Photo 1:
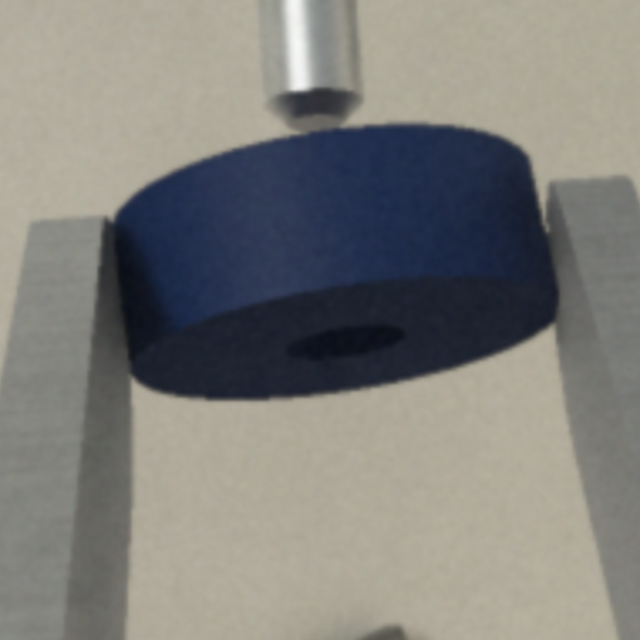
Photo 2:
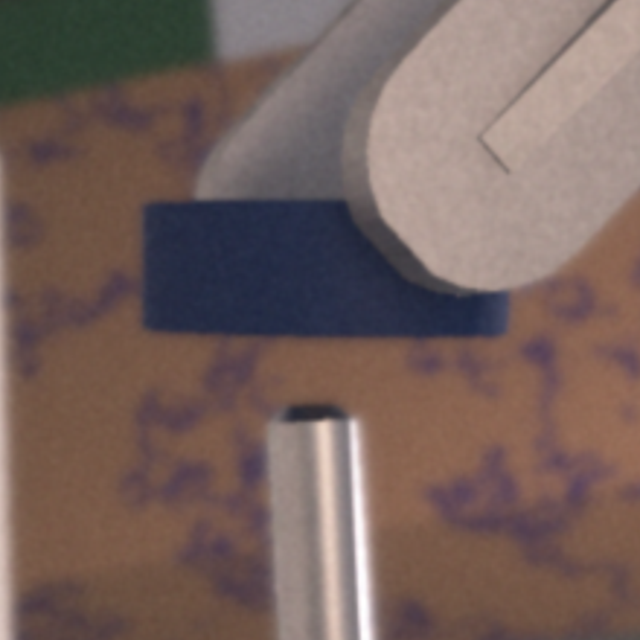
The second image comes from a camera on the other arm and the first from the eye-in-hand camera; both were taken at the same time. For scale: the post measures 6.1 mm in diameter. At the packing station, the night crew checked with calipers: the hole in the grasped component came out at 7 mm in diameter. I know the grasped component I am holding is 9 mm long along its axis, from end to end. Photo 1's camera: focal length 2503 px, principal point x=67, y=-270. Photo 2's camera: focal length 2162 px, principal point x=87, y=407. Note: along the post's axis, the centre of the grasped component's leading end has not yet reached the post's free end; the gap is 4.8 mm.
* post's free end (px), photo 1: x=315, y=123
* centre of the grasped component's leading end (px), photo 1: x=320, y=196
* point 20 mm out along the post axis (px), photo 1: x=339, y=463
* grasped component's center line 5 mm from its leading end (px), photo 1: x=334, y=279
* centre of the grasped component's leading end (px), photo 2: x=323, y=332
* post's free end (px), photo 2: x=310, y=403
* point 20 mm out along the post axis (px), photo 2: x=294, y=112
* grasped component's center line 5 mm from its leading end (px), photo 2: x=324, y=259
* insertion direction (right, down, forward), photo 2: [0.05, 1.00, -0.02]
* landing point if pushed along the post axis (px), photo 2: x=326, y=402
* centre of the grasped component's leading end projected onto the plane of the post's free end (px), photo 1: x=314, y=117
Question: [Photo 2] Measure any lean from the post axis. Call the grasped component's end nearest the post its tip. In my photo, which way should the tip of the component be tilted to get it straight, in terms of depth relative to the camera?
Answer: Toward the camera
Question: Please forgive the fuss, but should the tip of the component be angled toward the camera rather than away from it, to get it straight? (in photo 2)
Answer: Yes
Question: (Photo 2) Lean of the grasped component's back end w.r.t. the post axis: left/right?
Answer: right
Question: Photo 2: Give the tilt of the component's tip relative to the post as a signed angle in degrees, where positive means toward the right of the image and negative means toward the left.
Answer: -4°
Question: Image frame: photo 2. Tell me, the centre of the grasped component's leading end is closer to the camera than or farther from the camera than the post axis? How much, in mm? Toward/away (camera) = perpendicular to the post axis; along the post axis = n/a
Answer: farther, 0.5 mm
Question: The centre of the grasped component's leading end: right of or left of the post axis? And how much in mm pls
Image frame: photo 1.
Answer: 0.0 mm
